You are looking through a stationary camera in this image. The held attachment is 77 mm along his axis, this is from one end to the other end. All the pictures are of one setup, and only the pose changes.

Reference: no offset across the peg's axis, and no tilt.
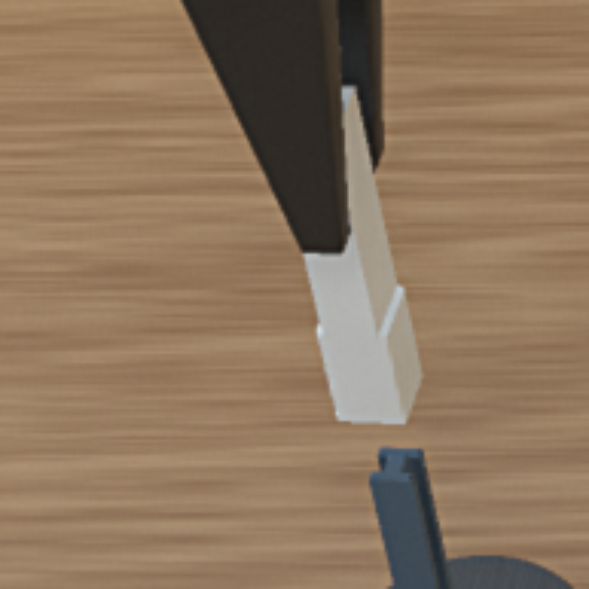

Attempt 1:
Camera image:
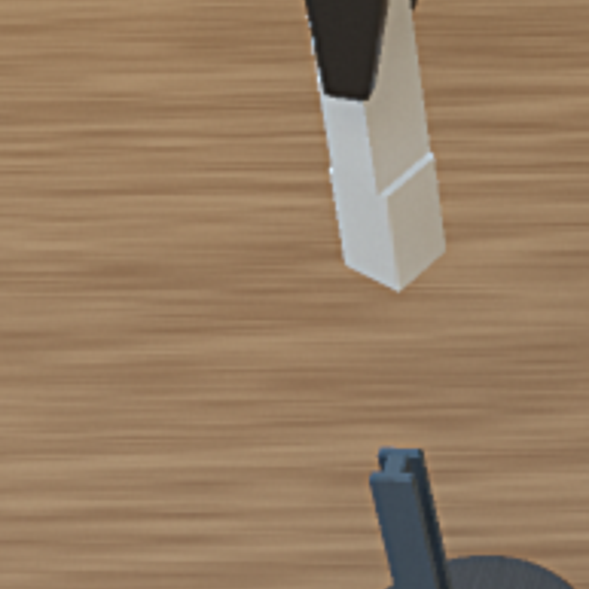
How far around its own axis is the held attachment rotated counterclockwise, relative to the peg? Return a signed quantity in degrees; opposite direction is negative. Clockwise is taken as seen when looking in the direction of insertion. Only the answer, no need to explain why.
-26

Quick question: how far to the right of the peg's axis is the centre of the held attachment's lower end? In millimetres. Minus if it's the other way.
8.8

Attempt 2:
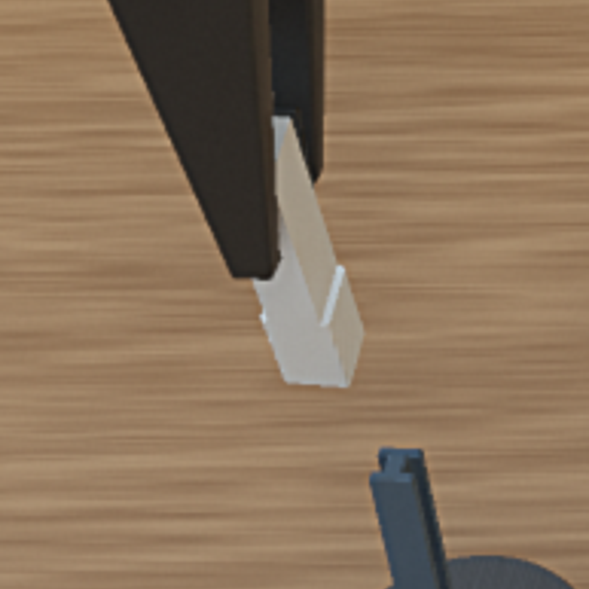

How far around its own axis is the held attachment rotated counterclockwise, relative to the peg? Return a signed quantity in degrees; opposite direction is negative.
0

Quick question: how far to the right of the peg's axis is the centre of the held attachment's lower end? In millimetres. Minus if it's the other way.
-9.1
